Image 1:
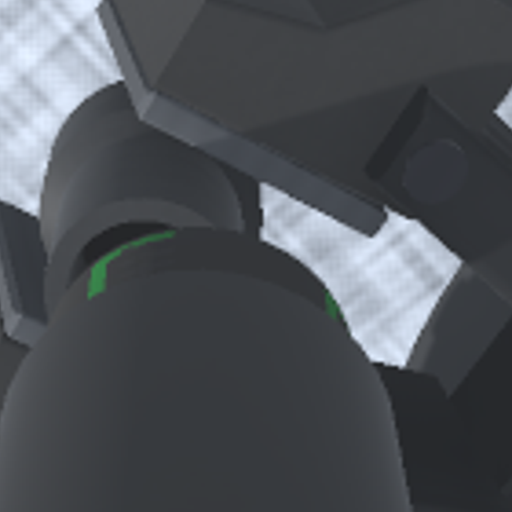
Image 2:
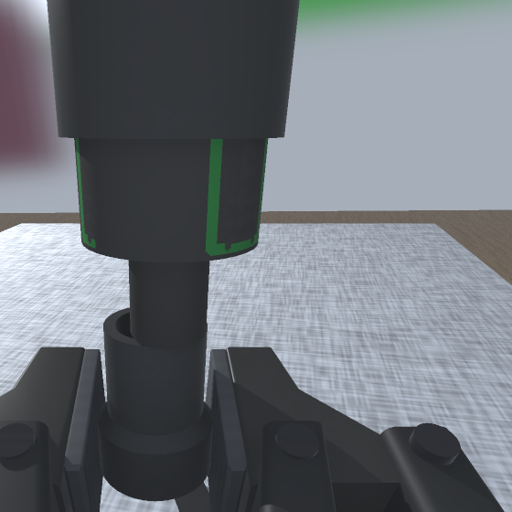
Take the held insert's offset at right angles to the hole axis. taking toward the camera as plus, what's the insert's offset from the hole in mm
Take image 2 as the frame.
+3.3 mm

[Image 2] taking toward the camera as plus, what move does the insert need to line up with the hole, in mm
-3.3 mm

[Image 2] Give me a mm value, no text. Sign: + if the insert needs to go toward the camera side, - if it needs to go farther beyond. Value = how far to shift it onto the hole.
-3.3

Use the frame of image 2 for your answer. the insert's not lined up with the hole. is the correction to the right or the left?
to the left

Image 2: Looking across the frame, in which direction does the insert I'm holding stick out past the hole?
To the right.

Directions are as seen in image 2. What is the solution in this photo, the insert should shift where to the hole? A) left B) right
A
